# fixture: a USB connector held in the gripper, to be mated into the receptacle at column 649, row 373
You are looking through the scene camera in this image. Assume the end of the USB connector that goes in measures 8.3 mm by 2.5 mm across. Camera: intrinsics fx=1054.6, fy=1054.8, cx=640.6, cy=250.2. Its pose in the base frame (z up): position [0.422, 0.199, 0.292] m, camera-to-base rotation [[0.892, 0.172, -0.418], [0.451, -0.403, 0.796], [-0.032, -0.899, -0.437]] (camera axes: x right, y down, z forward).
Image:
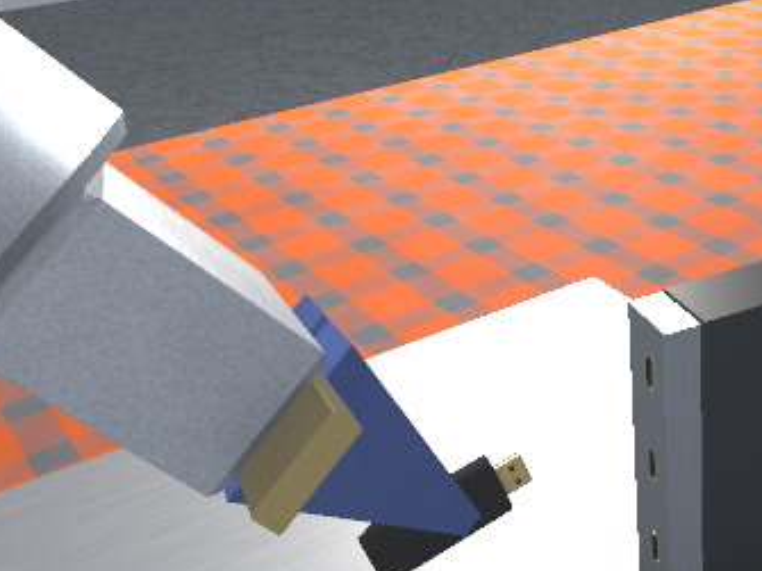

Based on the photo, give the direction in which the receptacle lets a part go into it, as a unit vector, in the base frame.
[0.57, 0.82, 0.00]
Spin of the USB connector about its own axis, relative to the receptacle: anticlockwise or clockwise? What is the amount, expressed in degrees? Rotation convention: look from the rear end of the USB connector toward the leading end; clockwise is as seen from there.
Can't tell exactly from this view: somewhere between 10.0 deg anticlockwise and 40.0 deg anticlockwise. I'd look again from closer, or from another side.
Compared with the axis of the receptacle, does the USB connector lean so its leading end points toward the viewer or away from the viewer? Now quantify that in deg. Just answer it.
toward, 8.9 deg
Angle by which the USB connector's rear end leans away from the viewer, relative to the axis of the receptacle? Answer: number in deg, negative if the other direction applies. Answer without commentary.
8.9
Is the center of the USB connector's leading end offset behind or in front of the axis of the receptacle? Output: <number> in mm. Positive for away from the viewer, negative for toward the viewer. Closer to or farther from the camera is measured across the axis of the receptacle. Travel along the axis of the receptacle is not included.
8.5
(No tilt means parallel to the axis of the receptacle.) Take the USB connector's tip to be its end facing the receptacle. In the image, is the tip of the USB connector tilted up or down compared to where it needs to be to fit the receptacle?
up
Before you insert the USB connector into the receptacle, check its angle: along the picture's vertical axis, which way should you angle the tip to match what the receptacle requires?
Down
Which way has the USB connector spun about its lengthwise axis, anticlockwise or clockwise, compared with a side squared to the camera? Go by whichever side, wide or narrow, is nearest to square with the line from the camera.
clockwise
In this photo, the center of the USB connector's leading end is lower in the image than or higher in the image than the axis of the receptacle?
lower
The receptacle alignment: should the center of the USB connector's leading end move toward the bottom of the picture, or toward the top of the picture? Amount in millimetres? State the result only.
up, 11.6 mm
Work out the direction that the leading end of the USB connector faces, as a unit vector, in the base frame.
[0.55, 0.80, 0.26]
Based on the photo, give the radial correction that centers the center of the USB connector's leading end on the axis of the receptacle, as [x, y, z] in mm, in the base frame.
[-0.2, 0.1, 14.4]
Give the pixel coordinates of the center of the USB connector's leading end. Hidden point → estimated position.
[525, 465]
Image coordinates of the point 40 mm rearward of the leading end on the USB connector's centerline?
[370, 558]
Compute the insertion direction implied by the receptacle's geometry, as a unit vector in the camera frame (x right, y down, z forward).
[0.88, -0.23, 0.41]
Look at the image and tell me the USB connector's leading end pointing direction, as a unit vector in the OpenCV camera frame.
[0.84, -0.46, 0.29]
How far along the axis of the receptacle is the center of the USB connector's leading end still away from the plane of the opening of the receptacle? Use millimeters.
33.6 mm
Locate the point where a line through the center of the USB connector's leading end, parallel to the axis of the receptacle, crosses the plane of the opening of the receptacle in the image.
[651, 422]
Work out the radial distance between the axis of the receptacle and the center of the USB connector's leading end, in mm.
14.4 mm
